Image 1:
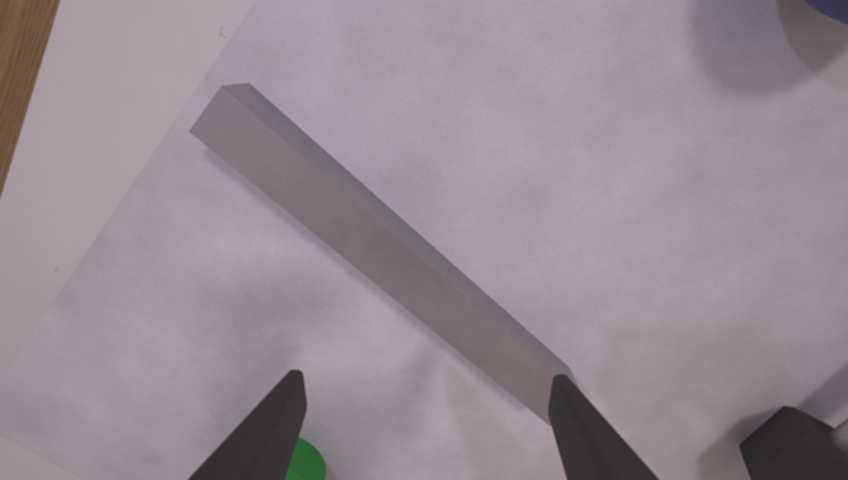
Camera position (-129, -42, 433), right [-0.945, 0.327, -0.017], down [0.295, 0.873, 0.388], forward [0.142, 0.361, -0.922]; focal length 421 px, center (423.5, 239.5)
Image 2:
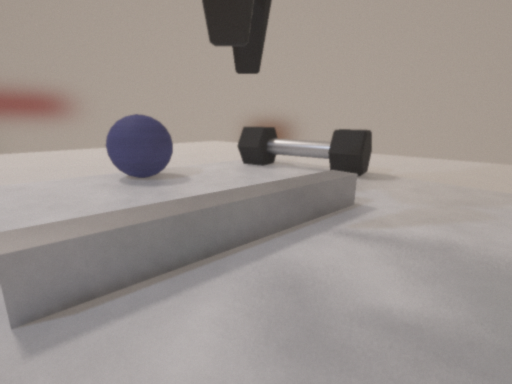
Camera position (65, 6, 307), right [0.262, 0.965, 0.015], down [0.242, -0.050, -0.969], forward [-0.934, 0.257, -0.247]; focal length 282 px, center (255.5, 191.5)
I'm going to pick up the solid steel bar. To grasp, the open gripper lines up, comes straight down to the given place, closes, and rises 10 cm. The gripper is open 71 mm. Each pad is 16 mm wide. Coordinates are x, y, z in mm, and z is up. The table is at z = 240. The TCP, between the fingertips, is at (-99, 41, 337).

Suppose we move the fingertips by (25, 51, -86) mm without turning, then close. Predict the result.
A finger hits the solid steel bar on the way in.

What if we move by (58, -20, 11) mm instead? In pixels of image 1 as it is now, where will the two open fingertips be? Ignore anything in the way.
(65, 415) and (329, 420)

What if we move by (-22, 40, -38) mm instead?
(422, 381) and (600, 385)

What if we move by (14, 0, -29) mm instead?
(292, 340) and (489, 344)

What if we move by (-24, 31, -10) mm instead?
(418, 419) and (633, 423)

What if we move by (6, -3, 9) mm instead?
(272, 409) and (534, 414)
